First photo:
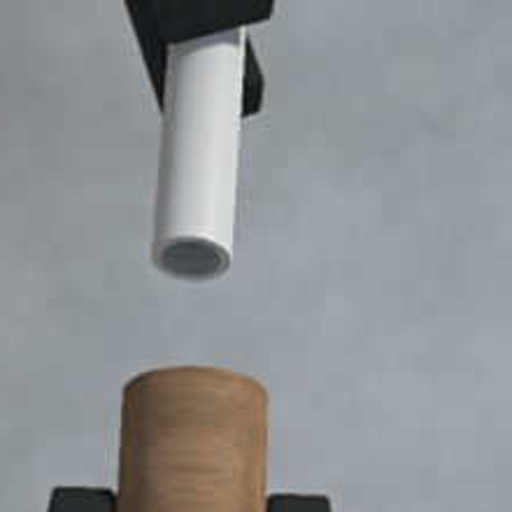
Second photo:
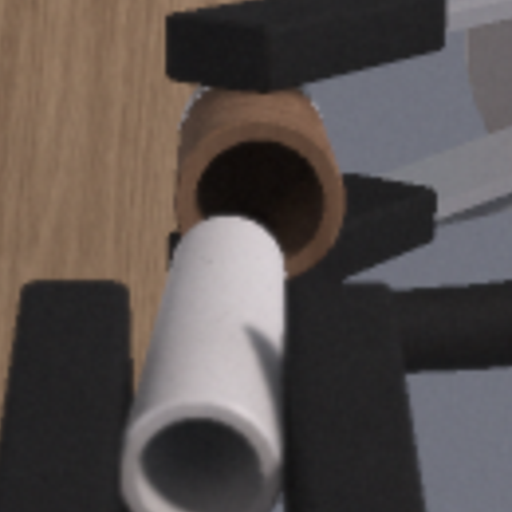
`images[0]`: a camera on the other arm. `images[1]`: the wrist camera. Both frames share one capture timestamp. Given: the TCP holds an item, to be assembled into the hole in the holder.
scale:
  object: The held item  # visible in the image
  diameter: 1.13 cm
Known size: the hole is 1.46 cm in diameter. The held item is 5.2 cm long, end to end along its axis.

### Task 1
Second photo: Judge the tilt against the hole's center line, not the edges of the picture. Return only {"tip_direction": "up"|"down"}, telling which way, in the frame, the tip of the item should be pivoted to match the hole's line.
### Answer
{"tip_direction": "up"}

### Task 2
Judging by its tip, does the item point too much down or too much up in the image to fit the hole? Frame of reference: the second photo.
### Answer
down

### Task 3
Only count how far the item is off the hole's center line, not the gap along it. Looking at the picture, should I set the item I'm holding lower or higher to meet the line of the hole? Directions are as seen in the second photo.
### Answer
higher
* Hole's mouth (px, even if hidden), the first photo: (195, 393)
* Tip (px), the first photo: (190, 259)
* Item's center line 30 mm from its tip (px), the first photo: (204, 79)
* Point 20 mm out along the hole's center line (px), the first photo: (200, 254)
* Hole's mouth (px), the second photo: (259, 204)
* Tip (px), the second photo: (227, 271)
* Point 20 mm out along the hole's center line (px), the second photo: (265, 255)
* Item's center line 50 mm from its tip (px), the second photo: (200, 465)
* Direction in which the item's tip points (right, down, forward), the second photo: [0.02, -0.34, 0.94]
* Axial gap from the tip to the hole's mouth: 21.3 mm
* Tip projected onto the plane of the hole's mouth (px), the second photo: (225, 215)
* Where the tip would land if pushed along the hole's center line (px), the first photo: (185, 403)

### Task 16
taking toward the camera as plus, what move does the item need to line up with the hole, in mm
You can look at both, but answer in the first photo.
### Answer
+3.8 mm

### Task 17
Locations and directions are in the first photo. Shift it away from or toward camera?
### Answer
Toward
